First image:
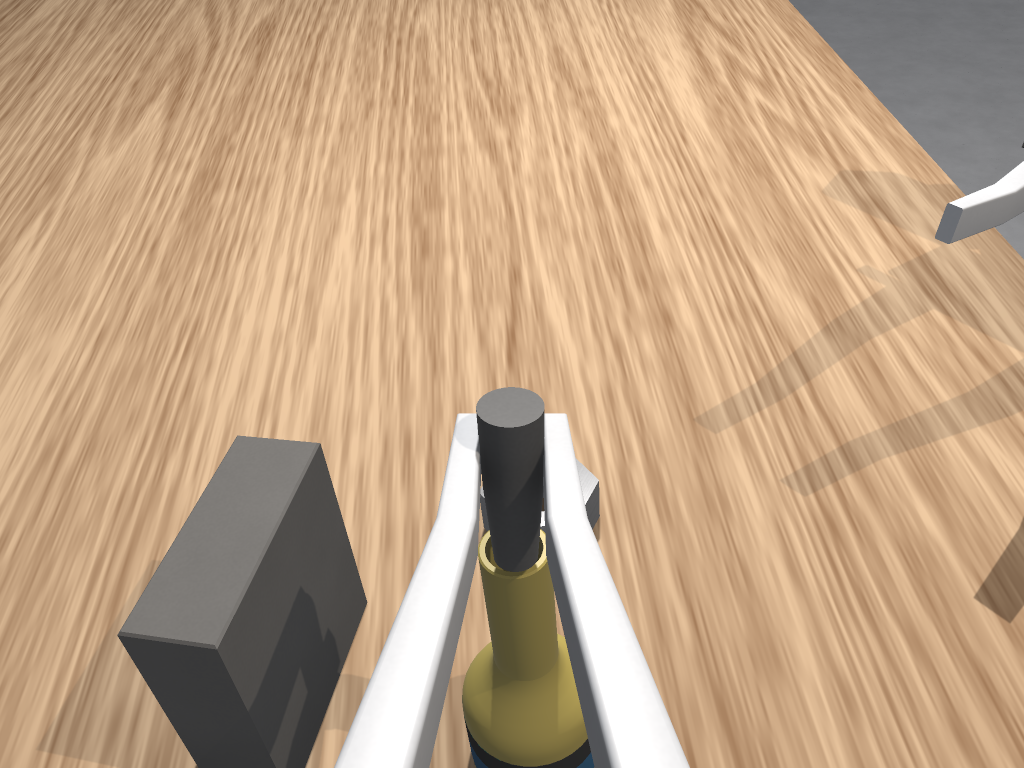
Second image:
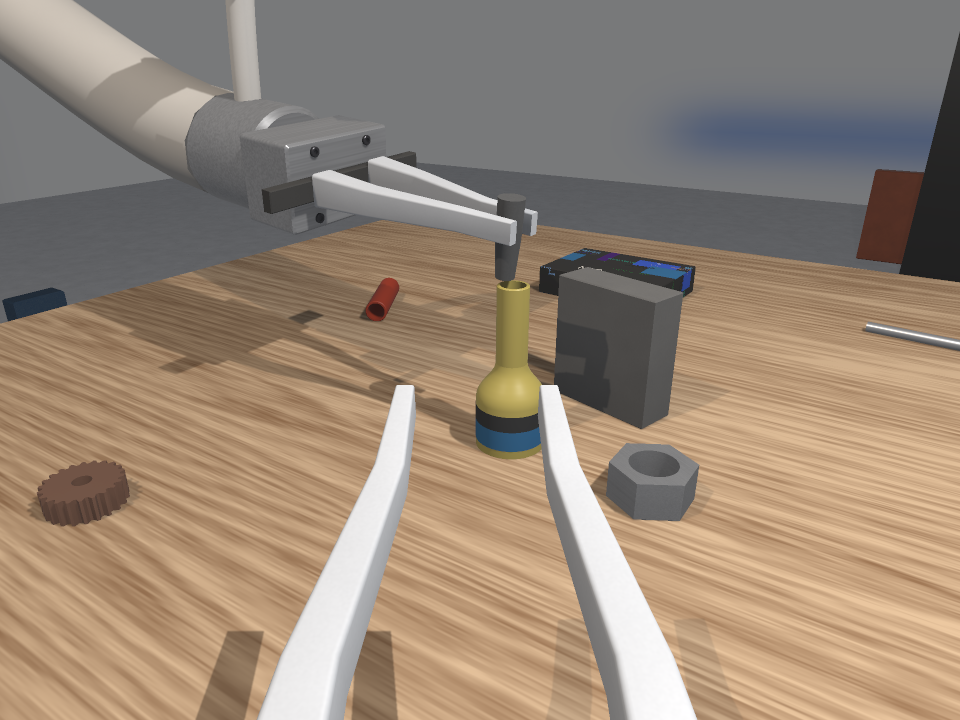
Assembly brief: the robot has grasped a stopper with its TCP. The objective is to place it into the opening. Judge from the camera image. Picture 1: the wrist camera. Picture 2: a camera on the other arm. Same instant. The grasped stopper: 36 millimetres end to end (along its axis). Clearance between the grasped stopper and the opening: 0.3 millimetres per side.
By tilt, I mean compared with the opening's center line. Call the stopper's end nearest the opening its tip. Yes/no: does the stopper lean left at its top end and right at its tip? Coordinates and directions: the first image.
no
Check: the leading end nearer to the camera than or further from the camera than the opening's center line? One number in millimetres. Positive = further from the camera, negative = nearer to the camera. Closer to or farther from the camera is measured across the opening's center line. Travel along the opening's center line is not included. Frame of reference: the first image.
-4.3
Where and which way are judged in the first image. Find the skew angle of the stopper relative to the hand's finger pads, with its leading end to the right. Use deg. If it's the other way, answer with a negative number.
2
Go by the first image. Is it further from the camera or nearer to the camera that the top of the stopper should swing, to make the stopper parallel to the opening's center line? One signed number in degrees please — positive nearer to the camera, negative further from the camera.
6
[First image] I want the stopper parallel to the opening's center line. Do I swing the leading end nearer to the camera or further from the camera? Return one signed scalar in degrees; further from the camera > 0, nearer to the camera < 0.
6
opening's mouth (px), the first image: (514, 548)
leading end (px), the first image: (515, 555)
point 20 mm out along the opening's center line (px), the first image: (506, 479)
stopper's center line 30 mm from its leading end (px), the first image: (511, 433)
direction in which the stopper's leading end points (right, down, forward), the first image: [0.03, 0.82, 0.57]
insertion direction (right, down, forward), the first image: [0.07, 0.76, 0.65]
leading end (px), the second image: (504, 277)
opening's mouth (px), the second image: (513, 285)
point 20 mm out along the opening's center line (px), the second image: (514, 240)
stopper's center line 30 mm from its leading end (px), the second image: (510, 211)
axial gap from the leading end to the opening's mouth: 2.9 mm
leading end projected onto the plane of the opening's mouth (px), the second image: (504, 283)
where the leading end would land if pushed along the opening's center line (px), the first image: (516, 564)
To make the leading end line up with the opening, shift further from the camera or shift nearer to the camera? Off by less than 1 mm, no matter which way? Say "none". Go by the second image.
nearer
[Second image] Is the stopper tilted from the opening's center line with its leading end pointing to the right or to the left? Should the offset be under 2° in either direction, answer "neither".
left
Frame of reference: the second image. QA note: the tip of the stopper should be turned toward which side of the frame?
Right
